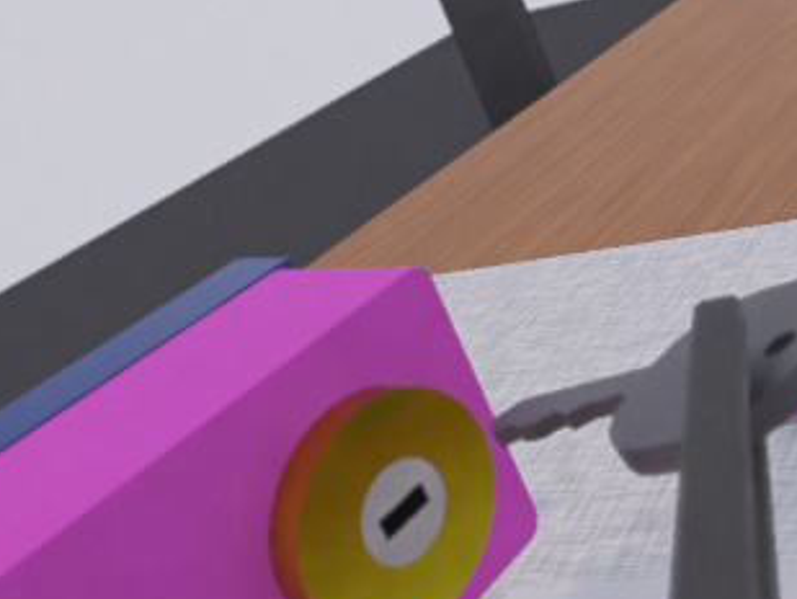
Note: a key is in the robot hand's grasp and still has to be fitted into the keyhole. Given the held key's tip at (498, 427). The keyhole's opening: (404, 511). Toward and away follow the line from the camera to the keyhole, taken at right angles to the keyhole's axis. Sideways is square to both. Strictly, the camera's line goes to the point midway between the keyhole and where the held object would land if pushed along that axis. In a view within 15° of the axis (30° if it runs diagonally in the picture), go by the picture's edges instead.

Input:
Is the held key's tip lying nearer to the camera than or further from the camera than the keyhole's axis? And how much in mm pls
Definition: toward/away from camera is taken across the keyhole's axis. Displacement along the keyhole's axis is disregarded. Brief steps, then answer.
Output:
Tip at (498, 427), keyhole at (404, 511)
Gap along the axis ≈ 10.8 mm
Pushed straight in, it lands at (443, 422)
Its miss has a component of 19.3 px further from the camera
Scale that way ≈ 6.01 px/mm
Offset = 19.3 / 6.01 = 3.2 mm
Final answer: Further, 3.2 mm
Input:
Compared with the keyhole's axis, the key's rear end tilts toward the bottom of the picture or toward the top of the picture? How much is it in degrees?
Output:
Up, 11°
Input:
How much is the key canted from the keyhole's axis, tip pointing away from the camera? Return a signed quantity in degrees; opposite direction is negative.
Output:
+9
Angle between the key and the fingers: 64°
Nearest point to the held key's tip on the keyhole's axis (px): (460, 520)
